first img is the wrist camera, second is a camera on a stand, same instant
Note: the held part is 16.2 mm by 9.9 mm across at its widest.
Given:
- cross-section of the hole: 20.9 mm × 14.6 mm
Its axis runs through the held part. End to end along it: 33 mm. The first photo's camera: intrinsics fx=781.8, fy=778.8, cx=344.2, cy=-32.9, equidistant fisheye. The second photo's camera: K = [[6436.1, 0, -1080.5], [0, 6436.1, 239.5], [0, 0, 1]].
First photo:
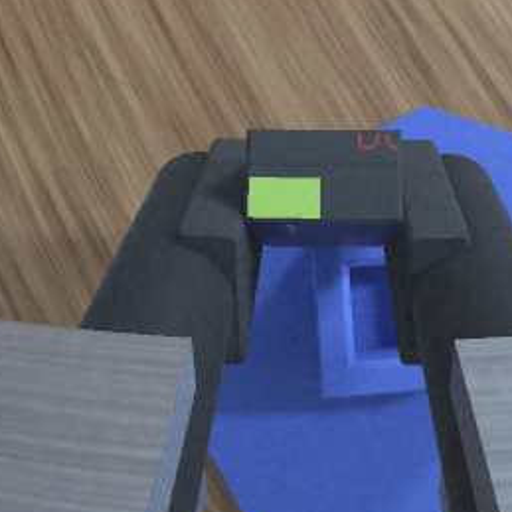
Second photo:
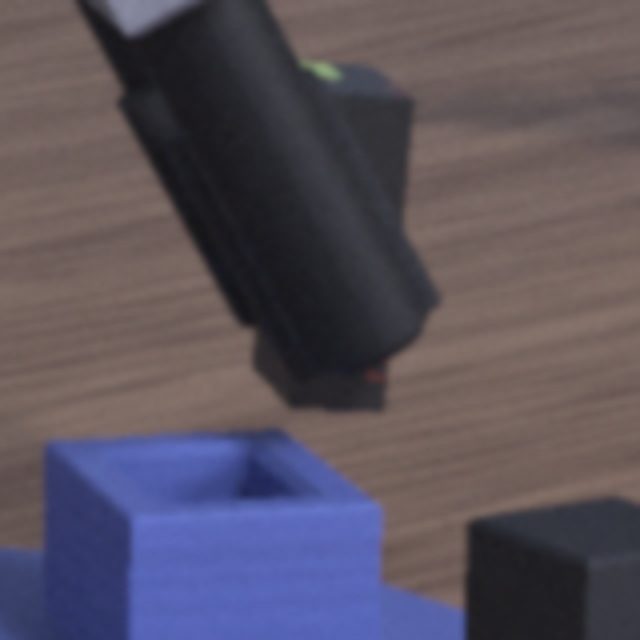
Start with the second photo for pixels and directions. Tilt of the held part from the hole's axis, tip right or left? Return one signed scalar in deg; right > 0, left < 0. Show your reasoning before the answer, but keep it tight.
Tip at (316,393)
30 mm back along its center line: (344,107)
If it were straight, that would be at (321,107)
The difference has a component of 23.0 px right
At about 10.06 px/mm, that's 23.0 / 10.06 = 2.3 mm
Its back end leans asin(2.3 / 30) = 4° that way, so its tip points left
Answer: -4

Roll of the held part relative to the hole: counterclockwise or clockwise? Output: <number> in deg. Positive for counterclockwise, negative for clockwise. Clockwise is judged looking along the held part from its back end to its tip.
-4

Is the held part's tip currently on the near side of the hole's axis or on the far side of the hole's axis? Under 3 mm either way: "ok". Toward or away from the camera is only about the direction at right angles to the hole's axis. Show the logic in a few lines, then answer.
Tip at (316,393), hole at (209,471)
Gap along the axis ≈ 4.0 mm
Pushed straight in, it lands at (316,430)
Its miss has a component of 43.4 px to the far side
Scale that way ≈ 2.46 px/mm
Offset = 43.4 / 2.46 = 17.6 mm
Answer: Far side

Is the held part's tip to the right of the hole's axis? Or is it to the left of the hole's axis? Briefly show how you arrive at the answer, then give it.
Tip at (316,393), hole at (209,471)
Gap along the axis ≈ 4.0 mm
Pushed straight in, it lands at (316,430)
Its miss has a component of 106.2 px right
Scale that way ≈ 10.03 px/mm
Offset = 106.2 / 10.03 = 10.6 mm
Answer: Right
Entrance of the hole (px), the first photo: (423,309)
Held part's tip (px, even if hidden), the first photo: (323,213)
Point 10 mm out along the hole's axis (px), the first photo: (432,314)
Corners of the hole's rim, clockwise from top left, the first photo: (348,267), (488,254), (496,348), (355,362)
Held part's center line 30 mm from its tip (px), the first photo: (323,180)
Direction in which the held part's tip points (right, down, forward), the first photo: [-0.03, 0.42, 0.91]
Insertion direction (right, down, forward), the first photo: [-0.02, 0.35, 0.94]
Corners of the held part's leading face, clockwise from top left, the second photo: (256,373), (341,376), (378,413), (291,409)
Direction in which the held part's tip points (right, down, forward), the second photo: [-0.05, 0.97, 0.22]
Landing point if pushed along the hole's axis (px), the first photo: (323,215)

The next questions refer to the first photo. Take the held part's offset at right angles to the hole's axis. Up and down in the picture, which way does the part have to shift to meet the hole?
Down
